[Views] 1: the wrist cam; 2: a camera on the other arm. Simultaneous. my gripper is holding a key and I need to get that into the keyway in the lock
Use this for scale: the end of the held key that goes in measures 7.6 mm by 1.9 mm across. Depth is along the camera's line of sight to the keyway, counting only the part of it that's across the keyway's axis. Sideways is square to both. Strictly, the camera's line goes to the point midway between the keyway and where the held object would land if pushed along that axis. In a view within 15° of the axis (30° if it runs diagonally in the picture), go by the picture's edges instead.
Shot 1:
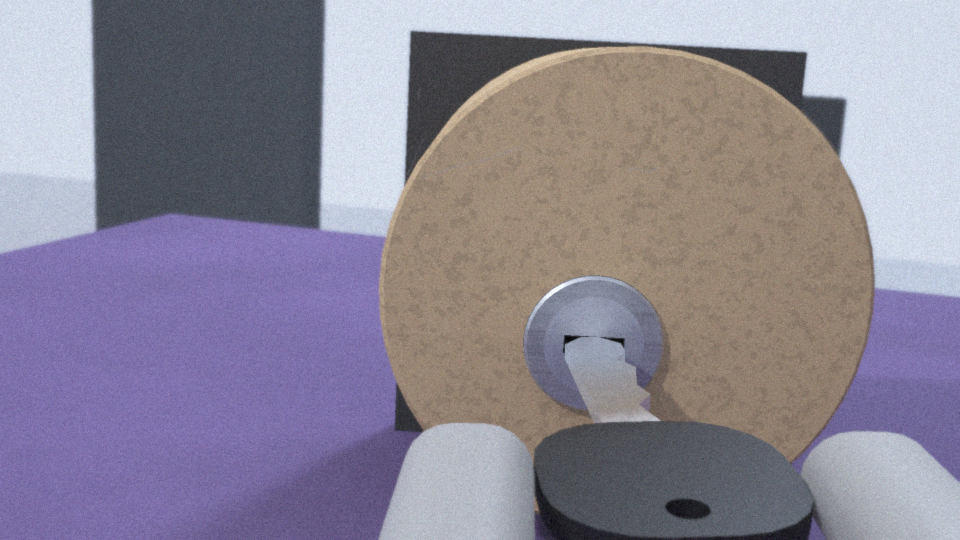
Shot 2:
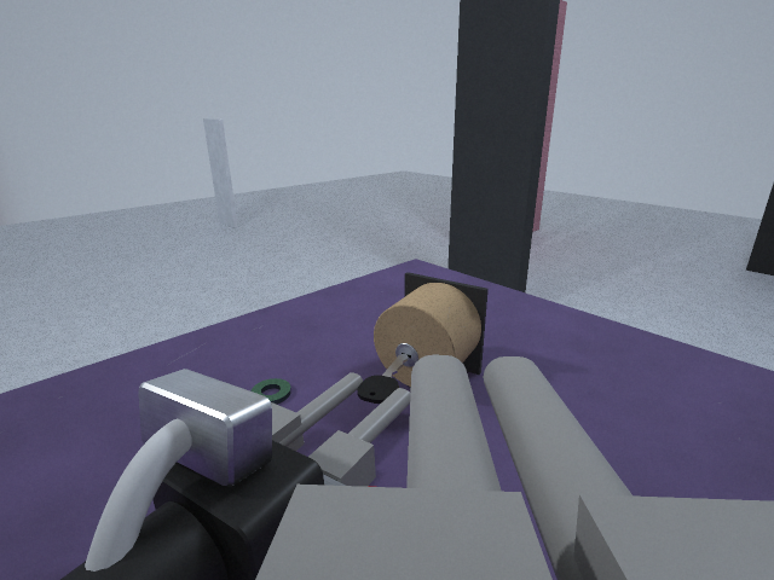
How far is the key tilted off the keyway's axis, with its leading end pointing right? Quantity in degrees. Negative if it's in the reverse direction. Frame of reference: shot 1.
-4

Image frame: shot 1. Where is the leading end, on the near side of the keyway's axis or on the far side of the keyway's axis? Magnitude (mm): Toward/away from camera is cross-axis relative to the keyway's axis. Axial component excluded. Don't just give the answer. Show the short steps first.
Shot 1: leading end at (589, 343), keyway at (593, 345)
Shot 2: leading end at (405, 355), keyway at (406, 355)
Let g be the gap along the axis, d the offset away from shot 1's camera, and s the offset to the right in shot 1
s ≈ -0.5 mm
In shot 1 it looks -0.4 mm out along the axis: 0.28 g + 0.96 d + 0.01 s = -0.4
In shot 2 it looks 0.3 mm out along the axis: 0.66 g + 0.37 d - 0.65 s = 0.3
Solving: g = 0.2 mm, d = -0.5 mm
Final answer: Near side, 0.5 mm

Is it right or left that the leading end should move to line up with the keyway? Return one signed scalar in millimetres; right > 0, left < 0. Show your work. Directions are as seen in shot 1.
Leading end at (589, 343), keyway at (593, 345)
Gap along the axis ≈ 0.3 mm
Pushed straight in, it lands at (589, 343)
Its miss has a component of 3.6 px left
Scale that way ≈ 7.41 px/mm
Offset = 3.6 / 7.41 = 0.5 mm
Final answer: 0.5

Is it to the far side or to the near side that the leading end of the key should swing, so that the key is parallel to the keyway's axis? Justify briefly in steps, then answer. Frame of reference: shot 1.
If it were straight, the key would be seen about 16° from end-on
It's seen about 21° from end-on
Its tail end leans 21 - 16 = 5° to the far side, so its leading end points to the near side
Final answer: Far side
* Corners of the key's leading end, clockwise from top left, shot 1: (581, 337), (597, 336), (597, 350), (580, 350)
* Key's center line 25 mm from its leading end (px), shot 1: (627, 414)
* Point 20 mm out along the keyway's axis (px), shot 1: (608, 392)
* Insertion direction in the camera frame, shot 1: [0.02, -0.20, 0.98]
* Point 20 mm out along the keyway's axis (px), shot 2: (392, 368)
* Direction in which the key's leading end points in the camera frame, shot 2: [0.43, -0.39, 0.82]
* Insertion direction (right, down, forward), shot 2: [0.51, -0.33, 0.79]
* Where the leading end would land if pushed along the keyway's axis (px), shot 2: (405, 354)
